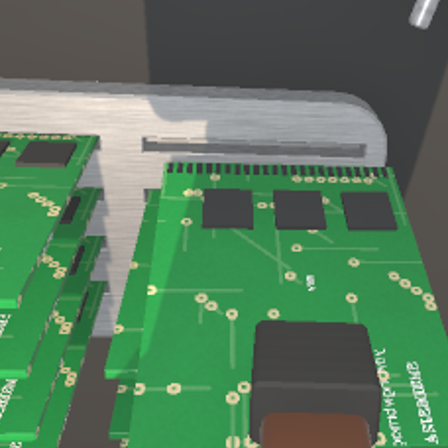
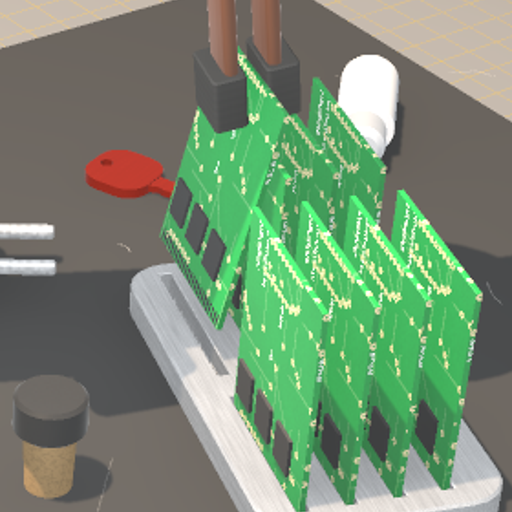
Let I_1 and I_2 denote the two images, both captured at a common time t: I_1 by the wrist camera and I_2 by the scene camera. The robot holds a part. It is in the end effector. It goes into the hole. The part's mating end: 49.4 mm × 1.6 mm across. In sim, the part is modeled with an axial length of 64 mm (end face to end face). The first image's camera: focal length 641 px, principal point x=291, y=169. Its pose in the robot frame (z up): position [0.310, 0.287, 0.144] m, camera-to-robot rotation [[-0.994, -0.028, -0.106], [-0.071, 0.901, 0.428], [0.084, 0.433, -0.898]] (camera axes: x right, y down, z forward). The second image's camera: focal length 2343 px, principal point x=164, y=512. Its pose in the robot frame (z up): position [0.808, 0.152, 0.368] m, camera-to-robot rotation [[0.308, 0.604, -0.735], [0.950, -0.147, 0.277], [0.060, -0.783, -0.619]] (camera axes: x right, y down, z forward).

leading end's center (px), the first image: x=280, y=166
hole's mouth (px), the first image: x=256, y=148
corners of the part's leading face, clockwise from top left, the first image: x=167, y=161, x=389, y=166, x=388, y=172, x=167, y=167
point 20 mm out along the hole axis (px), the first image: x=259, y=188
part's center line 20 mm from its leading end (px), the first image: x=286, y=230
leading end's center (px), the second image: x=189, y=282
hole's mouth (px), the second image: x=193, y=322
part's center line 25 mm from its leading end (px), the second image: x=214, y=203
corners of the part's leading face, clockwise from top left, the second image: x=159, y=237, x=165, y=237, x=220, y=329, x=215, y=329
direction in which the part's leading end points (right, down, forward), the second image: [-0.26, 0.80, 0.54]
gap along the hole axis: 10.1 mm
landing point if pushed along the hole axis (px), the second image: x=187, y=313
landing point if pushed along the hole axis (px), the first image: x=277, y=148
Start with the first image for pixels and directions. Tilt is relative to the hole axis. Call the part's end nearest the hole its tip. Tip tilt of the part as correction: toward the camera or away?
As correction, the tip should be tilted 12° away from the camera.
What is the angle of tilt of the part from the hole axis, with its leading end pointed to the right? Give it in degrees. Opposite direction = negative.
1
